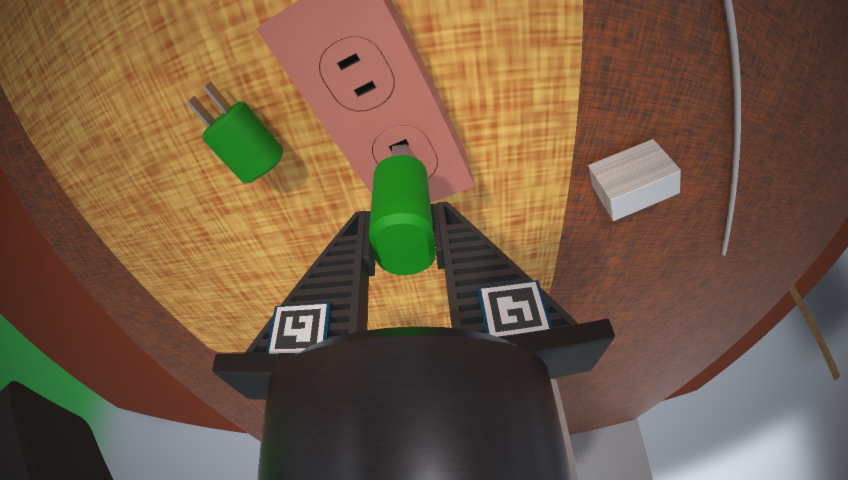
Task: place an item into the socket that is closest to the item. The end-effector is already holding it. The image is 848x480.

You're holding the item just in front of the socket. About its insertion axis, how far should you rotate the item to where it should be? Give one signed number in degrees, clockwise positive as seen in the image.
-19°
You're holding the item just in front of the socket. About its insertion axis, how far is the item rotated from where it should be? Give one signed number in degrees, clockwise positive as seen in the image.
+19°
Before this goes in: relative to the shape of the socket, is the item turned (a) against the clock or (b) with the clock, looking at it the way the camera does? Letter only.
b
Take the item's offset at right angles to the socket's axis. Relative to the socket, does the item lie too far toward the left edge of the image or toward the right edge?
It lies too far toward the left edge.
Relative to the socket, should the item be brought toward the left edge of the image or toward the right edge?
It should be brought toward the right edge.
